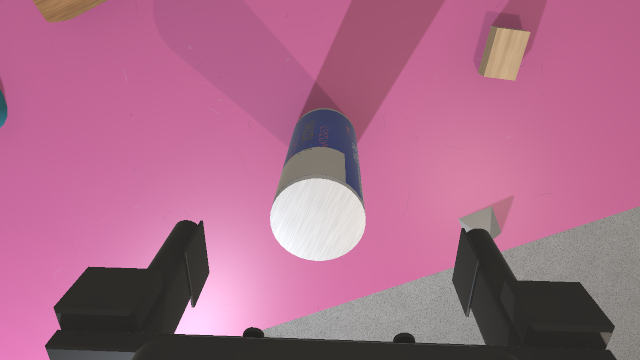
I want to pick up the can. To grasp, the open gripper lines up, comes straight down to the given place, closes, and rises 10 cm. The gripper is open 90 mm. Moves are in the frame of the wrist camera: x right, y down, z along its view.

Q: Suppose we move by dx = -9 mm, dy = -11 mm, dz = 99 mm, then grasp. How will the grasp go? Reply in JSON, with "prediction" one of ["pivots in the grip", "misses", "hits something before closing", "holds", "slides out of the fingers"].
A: {"prediction": "holds"}

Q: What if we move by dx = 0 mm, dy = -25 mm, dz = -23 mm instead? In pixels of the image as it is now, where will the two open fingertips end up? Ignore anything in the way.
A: (186, 178) and (480, 185)

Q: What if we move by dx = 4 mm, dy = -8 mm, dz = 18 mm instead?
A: (228, 219) and (452, 225)

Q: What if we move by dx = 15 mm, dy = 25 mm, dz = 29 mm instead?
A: (258, 295) and (468, 302)

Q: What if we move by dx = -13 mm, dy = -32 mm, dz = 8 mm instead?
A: (177, 160) and (414, 166)

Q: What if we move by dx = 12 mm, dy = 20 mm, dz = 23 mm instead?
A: (249, 287) and (466, 294)

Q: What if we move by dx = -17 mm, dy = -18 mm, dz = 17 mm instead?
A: (175, 195) and (399, 201)

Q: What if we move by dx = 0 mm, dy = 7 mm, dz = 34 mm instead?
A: (226, 251) and (431, 257)

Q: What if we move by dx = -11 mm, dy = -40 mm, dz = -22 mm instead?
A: (153, 129) and (445, 136)
